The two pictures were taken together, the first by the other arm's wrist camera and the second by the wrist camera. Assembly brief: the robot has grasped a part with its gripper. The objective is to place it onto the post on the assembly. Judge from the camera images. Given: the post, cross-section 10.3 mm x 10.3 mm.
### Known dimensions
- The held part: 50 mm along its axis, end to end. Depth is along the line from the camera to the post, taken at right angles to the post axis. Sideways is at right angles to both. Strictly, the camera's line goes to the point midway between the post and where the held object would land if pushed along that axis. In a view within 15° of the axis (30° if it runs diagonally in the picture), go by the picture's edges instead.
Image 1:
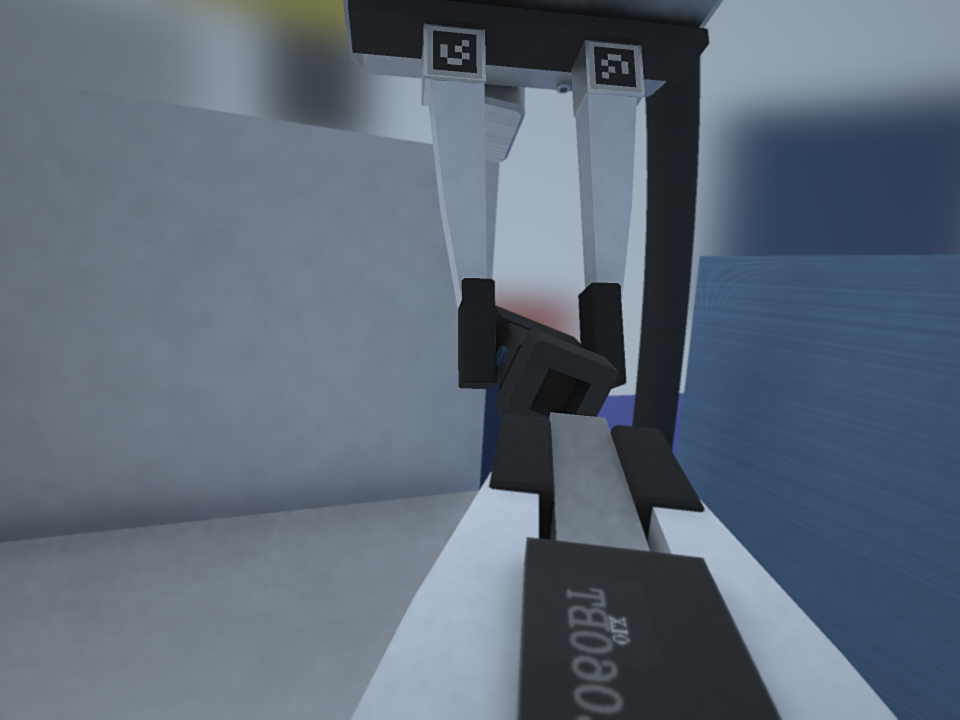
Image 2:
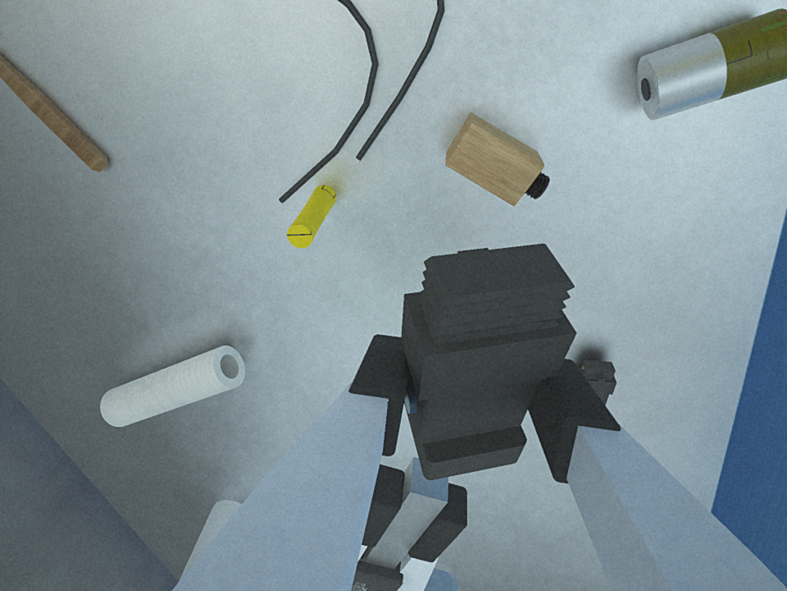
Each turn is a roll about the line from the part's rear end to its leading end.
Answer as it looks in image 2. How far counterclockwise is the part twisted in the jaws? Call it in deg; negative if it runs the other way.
20.2

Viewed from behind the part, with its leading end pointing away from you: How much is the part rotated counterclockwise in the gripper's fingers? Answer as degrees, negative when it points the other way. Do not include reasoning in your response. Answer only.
20.2

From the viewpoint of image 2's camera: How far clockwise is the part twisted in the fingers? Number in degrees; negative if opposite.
-20.2

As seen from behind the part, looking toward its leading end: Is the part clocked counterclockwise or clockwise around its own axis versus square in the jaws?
counterclockwise
